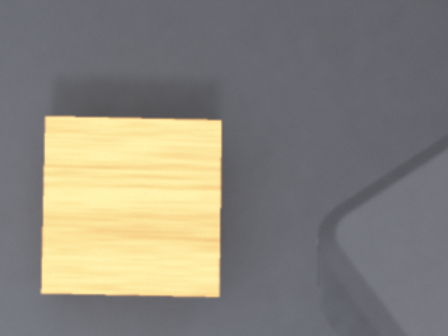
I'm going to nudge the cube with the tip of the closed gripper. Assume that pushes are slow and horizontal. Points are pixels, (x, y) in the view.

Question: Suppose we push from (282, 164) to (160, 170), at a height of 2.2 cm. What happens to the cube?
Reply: It slides, and turns counterclockwise by about 25° (seen from above).
